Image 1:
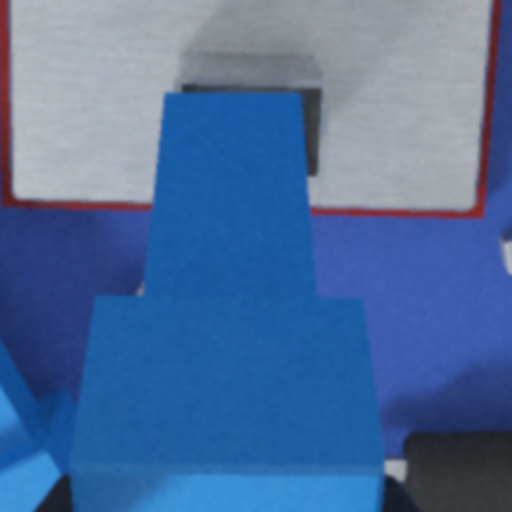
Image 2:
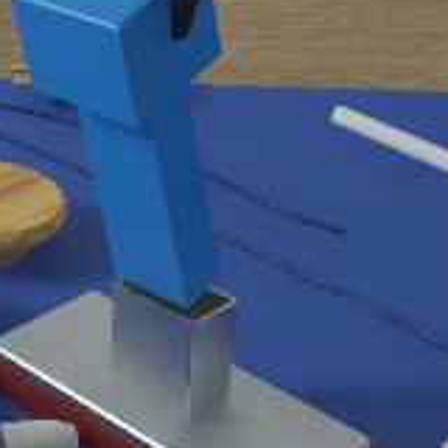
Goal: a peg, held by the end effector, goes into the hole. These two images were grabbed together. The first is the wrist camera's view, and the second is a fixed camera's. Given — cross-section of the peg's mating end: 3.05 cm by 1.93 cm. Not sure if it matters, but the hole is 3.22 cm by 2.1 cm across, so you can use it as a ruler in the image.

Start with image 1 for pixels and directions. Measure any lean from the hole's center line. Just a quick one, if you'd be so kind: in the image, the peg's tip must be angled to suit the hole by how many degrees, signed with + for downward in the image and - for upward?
+18°
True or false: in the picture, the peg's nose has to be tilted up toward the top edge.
False
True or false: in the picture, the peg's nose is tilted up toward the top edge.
True
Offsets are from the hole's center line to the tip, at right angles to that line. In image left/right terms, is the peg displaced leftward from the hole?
Yes
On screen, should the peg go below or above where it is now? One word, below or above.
below
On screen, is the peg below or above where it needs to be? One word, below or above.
above
